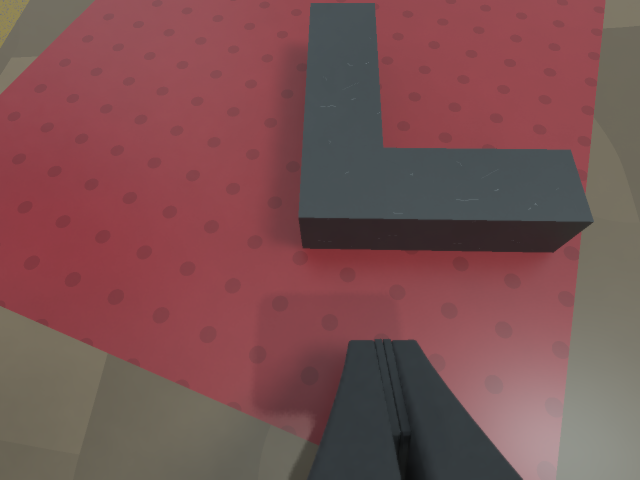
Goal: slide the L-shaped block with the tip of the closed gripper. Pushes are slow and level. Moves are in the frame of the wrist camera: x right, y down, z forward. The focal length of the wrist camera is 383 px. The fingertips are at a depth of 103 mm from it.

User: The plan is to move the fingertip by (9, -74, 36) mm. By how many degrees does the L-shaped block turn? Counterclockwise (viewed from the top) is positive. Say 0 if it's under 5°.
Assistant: 0

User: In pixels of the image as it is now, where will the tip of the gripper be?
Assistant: (390, 125)

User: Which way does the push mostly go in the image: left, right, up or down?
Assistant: up

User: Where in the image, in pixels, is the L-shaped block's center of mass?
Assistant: (386, 145)

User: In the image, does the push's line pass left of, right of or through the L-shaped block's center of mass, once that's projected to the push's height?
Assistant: Through it
